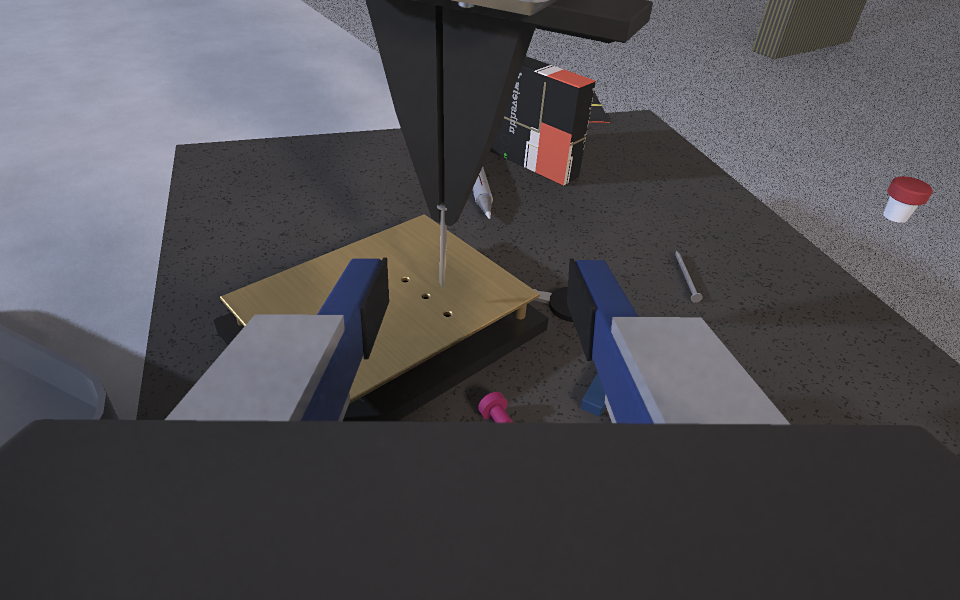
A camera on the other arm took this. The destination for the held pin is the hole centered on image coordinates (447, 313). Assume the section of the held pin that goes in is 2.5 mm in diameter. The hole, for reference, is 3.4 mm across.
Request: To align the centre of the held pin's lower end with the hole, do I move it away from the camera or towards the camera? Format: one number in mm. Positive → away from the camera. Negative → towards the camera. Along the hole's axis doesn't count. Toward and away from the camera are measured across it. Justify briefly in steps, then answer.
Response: Tip at (442, 288), hole at (447, 313)
Gap along the axis ≈ 8.9 mm
Pushed straight in, it lands at (441, 304)
Its miss has a component of 9.0 px away from the camera
Scale that way ≈ 1.5 px/mm
Offset = 9.0 / 1.5 = 6.0 mm
So: -6.0
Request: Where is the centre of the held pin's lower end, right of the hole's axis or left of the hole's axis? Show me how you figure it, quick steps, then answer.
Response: Tip at (442, 288), hole at (447, 313)
Gap along the axis ≈ 8.9 mm
Pushed straight in, it lands at (441, 304)
Its miss has a component of 6.0 px left
Scale that way ≈ 2.32 px/mm
Offset = 6.0 / 2.32 = 2.6 mm
So: left
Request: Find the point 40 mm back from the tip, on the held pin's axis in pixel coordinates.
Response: (444, 207)
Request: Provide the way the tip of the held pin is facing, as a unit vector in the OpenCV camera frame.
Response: [-0.05, 0.77, 0.63]
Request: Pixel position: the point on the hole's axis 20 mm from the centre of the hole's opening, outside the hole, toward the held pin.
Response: (448, 276)
